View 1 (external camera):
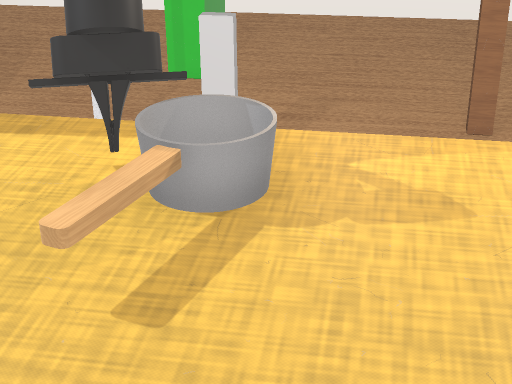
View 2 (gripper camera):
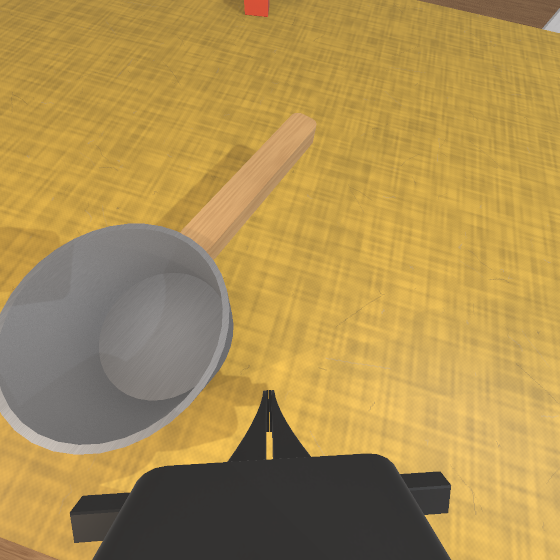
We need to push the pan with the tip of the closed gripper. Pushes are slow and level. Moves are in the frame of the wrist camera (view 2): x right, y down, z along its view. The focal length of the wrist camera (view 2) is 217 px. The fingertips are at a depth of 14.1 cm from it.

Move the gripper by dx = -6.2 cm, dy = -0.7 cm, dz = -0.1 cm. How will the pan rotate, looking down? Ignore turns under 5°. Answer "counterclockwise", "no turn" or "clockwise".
clockwise

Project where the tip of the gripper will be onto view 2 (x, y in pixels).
[173, 383]

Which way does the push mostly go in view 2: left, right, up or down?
left

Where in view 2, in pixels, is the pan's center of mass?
[163, 313]

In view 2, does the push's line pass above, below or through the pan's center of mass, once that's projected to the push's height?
Below it

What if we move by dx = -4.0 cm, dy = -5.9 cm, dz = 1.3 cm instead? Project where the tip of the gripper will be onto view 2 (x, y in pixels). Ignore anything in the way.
[213, 301]

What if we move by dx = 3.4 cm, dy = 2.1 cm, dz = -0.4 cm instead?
[322, 430]

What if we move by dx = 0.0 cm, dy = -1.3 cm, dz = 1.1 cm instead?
[269, 366]

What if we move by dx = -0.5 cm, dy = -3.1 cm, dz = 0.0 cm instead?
[260, 346]

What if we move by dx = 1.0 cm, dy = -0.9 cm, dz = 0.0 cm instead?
[283, 380]
